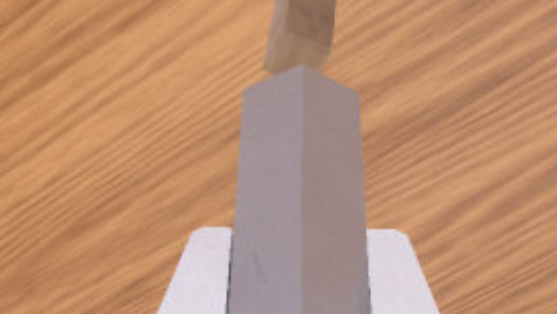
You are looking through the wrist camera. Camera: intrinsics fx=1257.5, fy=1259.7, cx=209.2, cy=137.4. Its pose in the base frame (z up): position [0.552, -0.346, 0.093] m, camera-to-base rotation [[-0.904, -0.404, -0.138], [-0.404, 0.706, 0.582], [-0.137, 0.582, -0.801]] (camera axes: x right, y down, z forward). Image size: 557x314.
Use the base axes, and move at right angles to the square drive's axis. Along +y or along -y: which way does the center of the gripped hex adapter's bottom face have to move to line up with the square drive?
+y
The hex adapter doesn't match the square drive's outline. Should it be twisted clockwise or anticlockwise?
clockwise
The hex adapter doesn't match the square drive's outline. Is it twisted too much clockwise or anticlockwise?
anticlockwise
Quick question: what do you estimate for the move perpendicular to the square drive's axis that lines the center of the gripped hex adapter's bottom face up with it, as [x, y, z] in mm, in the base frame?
[1.0, 1.1, 0.0]
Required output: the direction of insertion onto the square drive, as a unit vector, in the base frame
[0.00, 0.00, -1.00]
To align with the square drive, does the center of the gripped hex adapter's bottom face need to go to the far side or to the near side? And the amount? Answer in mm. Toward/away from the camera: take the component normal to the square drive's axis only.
far side, 1 mm
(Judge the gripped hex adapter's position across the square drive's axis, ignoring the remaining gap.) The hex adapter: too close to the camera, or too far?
Too close
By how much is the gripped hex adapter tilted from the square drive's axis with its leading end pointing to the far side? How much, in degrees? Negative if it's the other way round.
-2
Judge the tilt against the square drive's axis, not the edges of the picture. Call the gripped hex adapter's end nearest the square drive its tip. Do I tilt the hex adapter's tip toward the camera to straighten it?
No.
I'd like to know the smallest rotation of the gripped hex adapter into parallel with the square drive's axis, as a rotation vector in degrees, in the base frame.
[0, 5, 0]
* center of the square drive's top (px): x=296, y=63
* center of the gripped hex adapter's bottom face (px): x=299, y=116
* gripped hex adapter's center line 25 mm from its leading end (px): x=298, y=276
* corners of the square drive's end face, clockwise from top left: x=286, y=37, x=326, y=56, x=306, y=88, x=266, y=70
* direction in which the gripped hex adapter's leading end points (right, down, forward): [0.06, -0.62, 0.78]
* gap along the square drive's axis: 12 mm
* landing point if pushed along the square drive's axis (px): x=307, y=59
